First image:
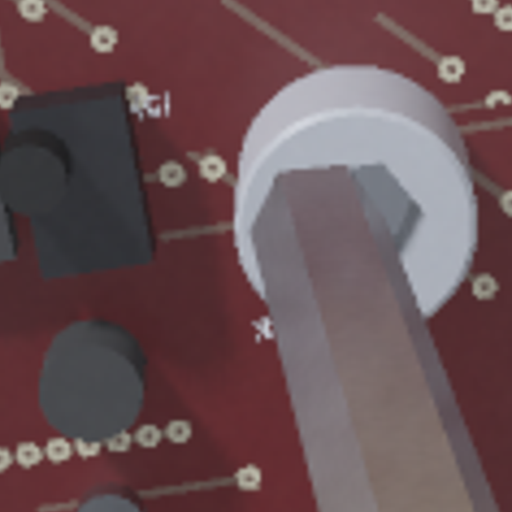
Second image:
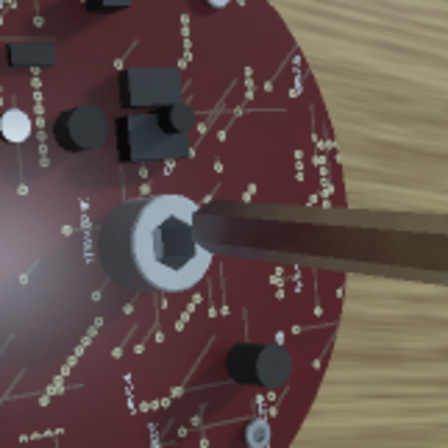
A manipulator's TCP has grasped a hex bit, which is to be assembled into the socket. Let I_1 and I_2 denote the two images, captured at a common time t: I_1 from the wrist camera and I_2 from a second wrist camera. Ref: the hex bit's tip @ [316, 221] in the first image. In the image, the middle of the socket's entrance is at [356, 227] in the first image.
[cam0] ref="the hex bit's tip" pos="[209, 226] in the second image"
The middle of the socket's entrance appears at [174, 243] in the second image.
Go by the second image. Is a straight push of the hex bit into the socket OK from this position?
No. Tilt the hex bit's rear end 5° up in the image, pivoting on its leading end. Turn it 4° counterclockwise, as seen from its rear end. Move the hex bit 2.2 mm down in the image and 2.5 mm toward the camera. Then slide it straight in.
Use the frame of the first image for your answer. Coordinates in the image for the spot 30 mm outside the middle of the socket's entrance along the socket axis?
[365, 396]
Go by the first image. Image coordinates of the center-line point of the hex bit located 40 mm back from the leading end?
[400, 486]
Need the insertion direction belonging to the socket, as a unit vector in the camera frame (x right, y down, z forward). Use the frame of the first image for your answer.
[-0.05, -0.34, 0.94]
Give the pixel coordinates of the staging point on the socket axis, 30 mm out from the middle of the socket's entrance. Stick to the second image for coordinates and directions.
[298, 237]
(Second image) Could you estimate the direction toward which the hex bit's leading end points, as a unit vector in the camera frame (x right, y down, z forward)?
[-0.52, -0.08, 0.85]
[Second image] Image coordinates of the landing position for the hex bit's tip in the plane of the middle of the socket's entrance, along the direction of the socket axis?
[187, 228]
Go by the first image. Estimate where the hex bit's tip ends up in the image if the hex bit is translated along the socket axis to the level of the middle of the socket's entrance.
[316, 192]
